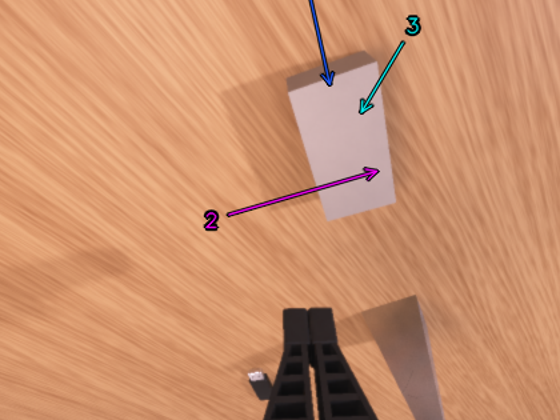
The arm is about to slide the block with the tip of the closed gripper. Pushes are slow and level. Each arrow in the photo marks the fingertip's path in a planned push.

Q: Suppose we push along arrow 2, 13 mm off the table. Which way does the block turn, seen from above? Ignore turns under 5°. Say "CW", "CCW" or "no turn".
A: CCW
